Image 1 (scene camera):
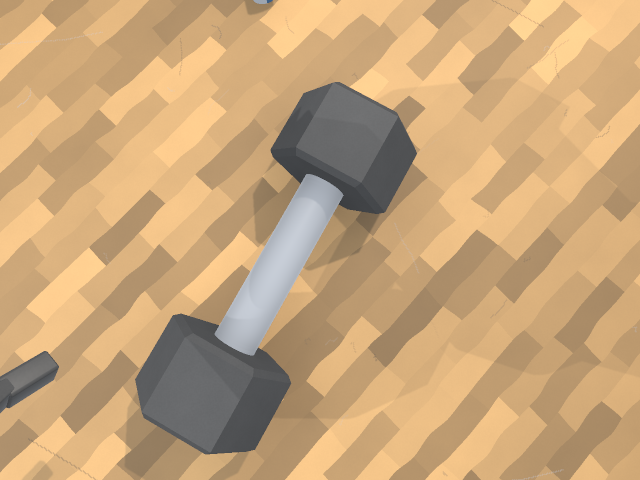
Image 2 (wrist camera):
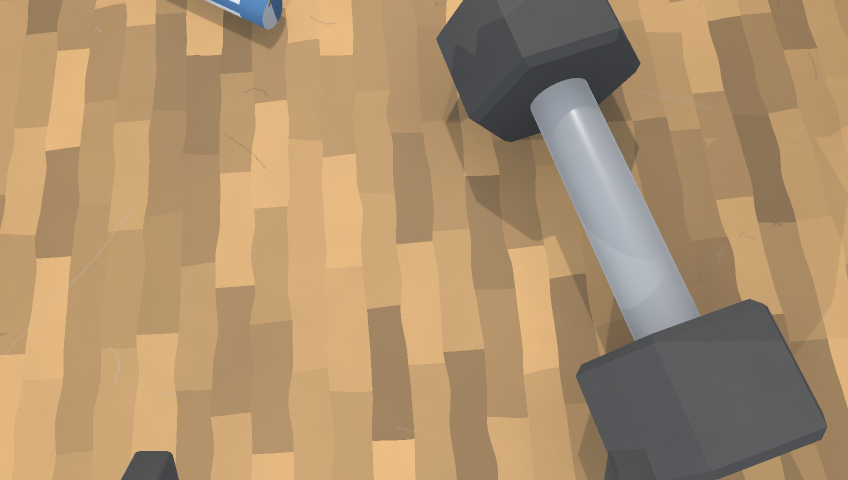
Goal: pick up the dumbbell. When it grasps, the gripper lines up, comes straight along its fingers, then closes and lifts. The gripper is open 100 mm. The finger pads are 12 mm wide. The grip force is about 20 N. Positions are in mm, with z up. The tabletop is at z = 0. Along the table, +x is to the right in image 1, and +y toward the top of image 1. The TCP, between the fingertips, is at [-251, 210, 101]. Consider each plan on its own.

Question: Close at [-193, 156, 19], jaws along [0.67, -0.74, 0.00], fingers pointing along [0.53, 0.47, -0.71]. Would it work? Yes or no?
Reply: No

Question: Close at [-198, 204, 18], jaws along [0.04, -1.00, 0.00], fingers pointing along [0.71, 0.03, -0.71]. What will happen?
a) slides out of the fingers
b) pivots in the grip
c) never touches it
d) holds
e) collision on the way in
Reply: e

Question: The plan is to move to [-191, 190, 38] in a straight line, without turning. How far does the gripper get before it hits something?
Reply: About 46 mm

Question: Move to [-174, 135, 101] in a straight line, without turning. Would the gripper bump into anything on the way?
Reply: No.
